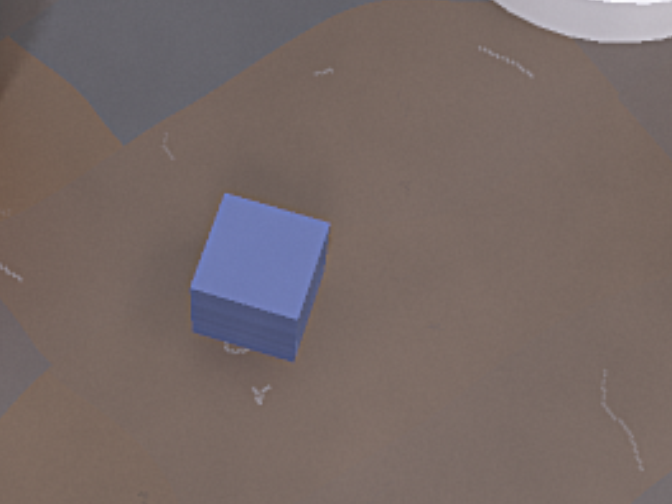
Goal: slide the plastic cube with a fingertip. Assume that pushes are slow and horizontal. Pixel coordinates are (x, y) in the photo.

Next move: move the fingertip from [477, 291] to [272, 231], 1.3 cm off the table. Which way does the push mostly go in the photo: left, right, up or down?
left

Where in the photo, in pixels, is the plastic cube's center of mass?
[259, 278]

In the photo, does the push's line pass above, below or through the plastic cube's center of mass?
Above it

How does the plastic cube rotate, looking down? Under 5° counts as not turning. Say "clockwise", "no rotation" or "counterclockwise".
counterclockwise
